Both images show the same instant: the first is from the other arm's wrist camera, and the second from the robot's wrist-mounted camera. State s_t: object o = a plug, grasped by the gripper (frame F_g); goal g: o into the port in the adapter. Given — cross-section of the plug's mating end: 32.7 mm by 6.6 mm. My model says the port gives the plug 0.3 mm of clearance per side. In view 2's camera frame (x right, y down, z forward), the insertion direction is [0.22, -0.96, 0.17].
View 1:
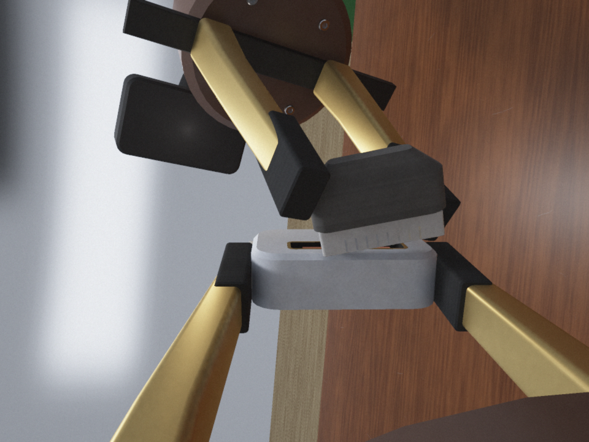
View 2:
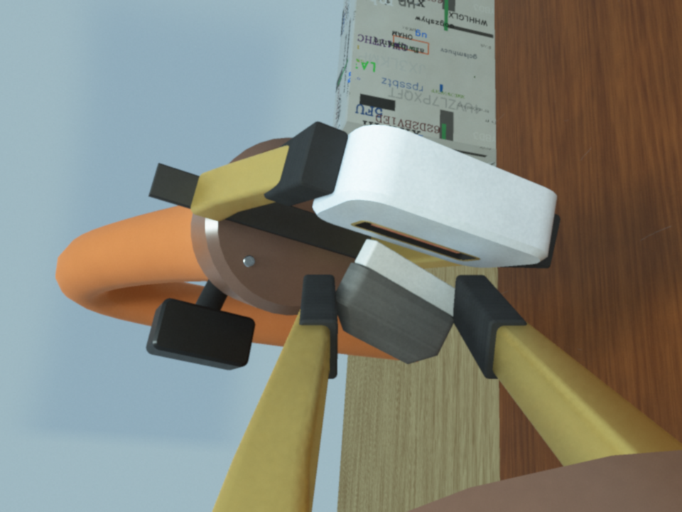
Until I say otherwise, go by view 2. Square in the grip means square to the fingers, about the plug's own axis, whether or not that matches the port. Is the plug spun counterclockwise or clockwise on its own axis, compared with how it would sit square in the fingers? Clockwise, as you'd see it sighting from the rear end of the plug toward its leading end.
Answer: Clockwise
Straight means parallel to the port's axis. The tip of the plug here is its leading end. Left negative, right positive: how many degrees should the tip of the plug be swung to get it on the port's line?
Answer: -15°
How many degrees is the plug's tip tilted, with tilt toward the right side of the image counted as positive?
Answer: 15°
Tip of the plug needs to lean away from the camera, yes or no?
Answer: Yes
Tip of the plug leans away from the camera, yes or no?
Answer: No
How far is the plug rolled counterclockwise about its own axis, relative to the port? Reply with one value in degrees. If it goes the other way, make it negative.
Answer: -3
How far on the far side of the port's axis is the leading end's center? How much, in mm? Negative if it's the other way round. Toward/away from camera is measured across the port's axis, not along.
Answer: +13.5
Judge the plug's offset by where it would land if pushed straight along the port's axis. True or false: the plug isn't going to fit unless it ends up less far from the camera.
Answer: True
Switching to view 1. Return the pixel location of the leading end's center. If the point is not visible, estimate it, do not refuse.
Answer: (381, 241)
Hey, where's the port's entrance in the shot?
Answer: (346, 245)
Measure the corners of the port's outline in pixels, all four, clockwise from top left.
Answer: (290, 242), (398, 241), (405, 248), (291, 248)
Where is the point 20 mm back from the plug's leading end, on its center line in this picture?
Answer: (371, 172)
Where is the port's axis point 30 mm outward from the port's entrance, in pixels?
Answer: (349, 143)
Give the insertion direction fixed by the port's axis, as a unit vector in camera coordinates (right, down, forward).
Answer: [0.00, 0.98, 0.20]
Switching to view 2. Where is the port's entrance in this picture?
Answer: (416, 242)
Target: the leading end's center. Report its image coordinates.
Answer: (417, 267)
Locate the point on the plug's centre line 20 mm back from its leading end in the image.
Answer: (384, 331)
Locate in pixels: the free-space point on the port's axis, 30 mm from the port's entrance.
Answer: (393, 359)
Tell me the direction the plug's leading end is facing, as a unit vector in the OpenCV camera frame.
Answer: [0.47, -0.88, 0.08]
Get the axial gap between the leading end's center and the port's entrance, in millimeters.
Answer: 3.9 mm
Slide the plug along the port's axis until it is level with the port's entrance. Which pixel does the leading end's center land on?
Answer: (419, 253)
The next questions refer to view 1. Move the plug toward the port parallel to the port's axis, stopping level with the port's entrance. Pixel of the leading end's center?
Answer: (381, 255)
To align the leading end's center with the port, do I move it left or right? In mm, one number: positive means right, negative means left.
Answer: -9.9
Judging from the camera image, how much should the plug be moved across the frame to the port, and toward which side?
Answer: 9.9 mm toward the left
